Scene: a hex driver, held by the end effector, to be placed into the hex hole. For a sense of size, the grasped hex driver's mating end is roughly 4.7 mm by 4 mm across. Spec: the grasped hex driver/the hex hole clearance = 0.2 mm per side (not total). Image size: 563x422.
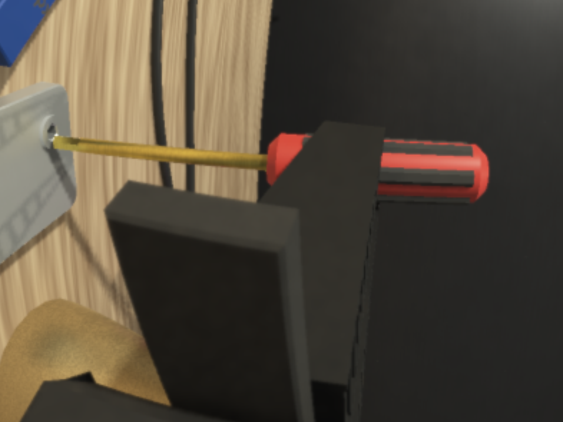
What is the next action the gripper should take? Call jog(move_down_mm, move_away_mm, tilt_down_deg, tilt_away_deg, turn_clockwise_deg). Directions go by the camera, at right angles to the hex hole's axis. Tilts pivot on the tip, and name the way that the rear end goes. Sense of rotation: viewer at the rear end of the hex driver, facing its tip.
jog(-2.7, -0.1, 4, -7, 10)

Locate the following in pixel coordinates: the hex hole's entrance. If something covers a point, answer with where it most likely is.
(52, 132)

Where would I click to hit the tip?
(55, 141)

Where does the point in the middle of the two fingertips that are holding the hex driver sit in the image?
(353, 159)

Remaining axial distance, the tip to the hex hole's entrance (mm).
1.7 mm

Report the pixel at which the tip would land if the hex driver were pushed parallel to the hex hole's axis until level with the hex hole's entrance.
(51, 141)
